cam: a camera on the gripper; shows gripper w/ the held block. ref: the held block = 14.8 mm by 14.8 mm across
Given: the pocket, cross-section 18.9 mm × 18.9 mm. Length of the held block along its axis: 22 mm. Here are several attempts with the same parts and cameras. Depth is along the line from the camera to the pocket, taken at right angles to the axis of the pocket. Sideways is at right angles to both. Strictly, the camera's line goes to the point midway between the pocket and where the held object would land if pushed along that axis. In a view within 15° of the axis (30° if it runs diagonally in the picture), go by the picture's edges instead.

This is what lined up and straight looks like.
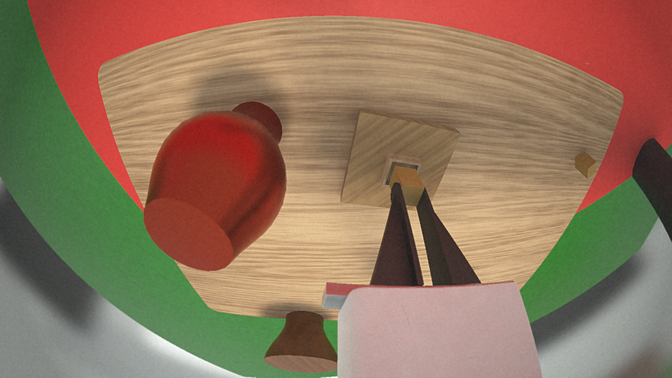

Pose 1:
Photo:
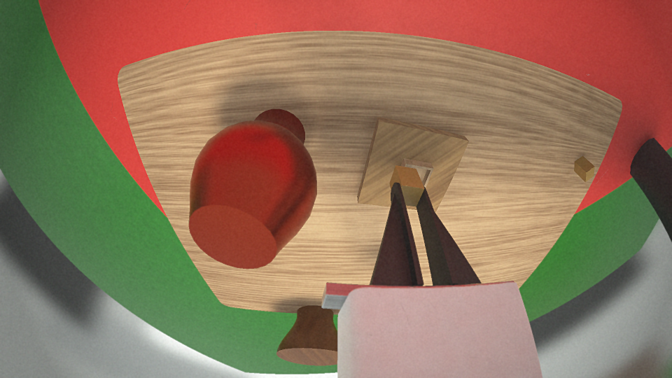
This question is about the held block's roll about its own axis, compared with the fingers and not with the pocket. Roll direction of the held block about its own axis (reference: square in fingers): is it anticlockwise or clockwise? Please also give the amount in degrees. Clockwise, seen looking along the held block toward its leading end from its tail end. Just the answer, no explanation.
0.0°
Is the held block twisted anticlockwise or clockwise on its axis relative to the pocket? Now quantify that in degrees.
0.0°
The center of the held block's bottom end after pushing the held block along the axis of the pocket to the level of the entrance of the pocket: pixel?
(399, 167)
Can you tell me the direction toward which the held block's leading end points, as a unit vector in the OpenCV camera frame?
[0.00, -0.60, 0.80]

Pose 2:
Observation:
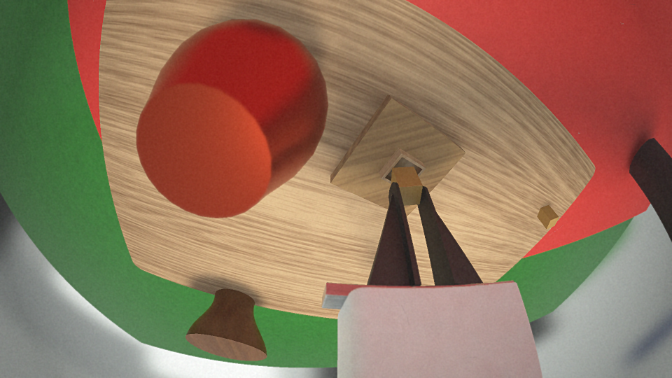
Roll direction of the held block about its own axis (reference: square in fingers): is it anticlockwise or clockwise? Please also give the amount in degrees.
Anticlockwise, 13.4°
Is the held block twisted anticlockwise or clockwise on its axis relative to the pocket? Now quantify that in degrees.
Anticlockwise, 35.3°
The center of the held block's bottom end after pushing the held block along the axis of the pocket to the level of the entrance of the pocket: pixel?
(401, 175)
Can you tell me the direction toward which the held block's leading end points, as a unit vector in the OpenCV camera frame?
[-0.02, -0.58, 0.82]
